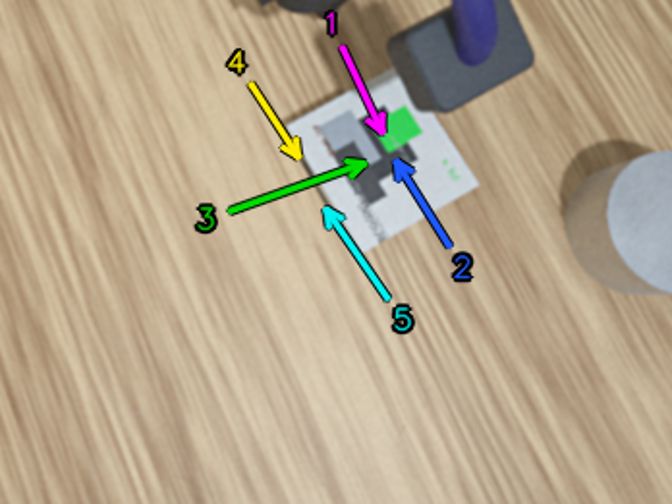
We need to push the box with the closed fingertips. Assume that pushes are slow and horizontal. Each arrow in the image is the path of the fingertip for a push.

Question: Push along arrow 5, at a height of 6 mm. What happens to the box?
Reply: It slides, and turns clockwise by about 25° (seen from above).
